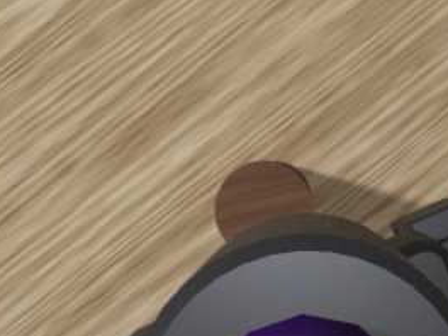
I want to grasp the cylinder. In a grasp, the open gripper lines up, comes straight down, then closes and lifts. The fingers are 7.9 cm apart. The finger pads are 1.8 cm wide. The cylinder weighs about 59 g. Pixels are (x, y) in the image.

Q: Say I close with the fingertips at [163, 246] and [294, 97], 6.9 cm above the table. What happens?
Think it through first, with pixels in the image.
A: Way in: clear.
The fingers overlap it by 2.7 cm from their tips.
They meet a corner or a slope.
That's too steep for friction to hold.
Answer: It slips out as the fingers close.
